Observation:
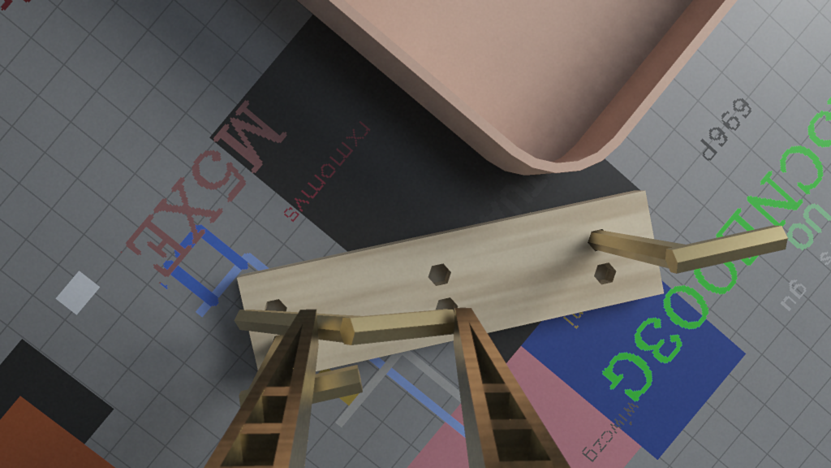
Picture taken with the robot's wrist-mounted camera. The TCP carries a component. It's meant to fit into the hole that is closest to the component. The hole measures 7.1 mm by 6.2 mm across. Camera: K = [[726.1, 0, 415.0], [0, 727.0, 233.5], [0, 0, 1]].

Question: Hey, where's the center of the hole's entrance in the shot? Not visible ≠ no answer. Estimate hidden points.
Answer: (275, 310)
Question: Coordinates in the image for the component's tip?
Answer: (244, 319)
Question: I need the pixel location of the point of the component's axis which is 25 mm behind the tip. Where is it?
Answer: (281, 322)
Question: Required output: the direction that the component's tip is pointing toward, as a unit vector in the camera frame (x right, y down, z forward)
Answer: [-0.56, 0.06, 0.83]
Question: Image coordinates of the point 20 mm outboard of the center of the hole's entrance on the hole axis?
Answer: (267, 323)
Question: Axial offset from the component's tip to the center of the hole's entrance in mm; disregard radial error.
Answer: Can't tell exactly from nearly end-on: roughly 0 to 20 mm. A look from the side would settle it.
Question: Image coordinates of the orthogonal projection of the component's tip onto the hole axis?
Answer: (271, 316)
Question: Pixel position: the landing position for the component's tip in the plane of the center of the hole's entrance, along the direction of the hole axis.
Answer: (249, 313)
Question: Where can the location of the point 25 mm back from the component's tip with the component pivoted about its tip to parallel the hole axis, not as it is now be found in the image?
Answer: (229, 338)
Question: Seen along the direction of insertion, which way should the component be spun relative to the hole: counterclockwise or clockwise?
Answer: It should be spun counterclockwise.
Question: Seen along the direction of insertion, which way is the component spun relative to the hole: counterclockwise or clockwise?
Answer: It's spun clockwise.
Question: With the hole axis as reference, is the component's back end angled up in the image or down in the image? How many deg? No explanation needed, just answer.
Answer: 7° up
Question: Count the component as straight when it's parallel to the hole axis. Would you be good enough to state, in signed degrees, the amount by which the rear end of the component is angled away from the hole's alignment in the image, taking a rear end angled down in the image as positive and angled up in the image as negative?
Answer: -7°
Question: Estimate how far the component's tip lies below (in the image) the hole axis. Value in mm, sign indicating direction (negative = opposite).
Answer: 1
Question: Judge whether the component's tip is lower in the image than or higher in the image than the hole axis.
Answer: lower
